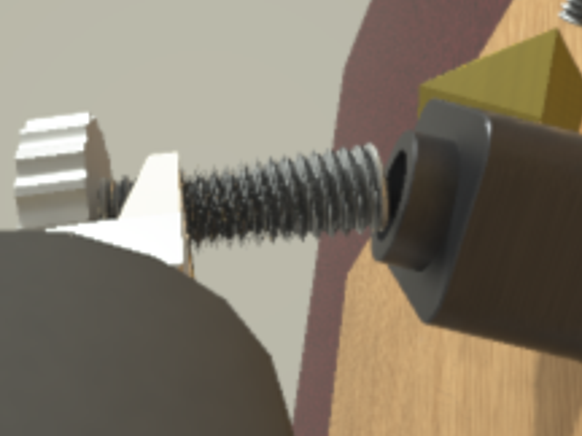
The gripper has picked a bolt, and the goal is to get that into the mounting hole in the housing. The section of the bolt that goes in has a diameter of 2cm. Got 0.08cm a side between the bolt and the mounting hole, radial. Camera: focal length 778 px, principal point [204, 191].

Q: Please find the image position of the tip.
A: [377, 187]

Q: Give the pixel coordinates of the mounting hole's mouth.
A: [390, 195]

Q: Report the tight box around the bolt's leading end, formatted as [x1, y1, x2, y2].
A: [367, 146, 388, 227]

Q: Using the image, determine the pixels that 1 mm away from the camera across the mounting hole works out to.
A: 1.0

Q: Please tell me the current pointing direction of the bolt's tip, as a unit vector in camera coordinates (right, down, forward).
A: [0.99, -0.13, -0.01]

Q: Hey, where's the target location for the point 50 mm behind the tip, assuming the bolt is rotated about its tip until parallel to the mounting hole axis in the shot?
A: [155, 133]

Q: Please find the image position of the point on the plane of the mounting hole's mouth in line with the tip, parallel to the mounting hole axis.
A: [398, 192]

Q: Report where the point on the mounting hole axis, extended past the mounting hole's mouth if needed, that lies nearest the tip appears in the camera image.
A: [370, 190]

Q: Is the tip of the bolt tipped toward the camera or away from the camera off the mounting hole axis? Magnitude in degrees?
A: away, 1 deg

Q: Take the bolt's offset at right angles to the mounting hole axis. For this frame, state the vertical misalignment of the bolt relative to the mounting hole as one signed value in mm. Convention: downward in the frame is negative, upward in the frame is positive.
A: +1.1 mm

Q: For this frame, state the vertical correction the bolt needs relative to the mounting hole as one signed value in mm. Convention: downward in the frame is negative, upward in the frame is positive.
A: -1.1 mm

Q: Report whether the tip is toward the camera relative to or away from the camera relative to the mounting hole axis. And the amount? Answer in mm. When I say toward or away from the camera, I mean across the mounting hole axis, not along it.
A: Can't tell exactly from this view: probably between 11.0 mm toward and 1.0 mm away. A closer look or another angle would help.

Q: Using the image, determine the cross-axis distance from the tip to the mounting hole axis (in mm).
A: 6.5 mm
